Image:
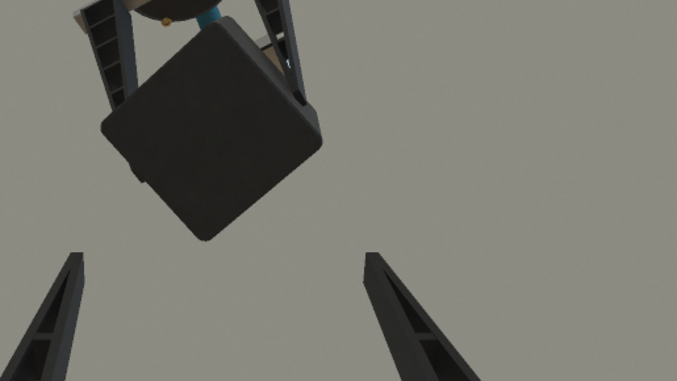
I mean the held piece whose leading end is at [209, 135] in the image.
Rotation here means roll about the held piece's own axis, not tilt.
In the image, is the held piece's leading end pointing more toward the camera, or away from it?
Toward
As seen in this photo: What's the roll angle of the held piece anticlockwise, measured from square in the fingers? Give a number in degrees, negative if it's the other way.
15
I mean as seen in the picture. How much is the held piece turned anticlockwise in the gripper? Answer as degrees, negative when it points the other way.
15
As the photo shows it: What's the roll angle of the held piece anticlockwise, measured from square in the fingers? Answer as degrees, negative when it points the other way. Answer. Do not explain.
15
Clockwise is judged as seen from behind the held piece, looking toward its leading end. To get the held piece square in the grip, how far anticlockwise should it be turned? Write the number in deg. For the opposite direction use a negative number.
15
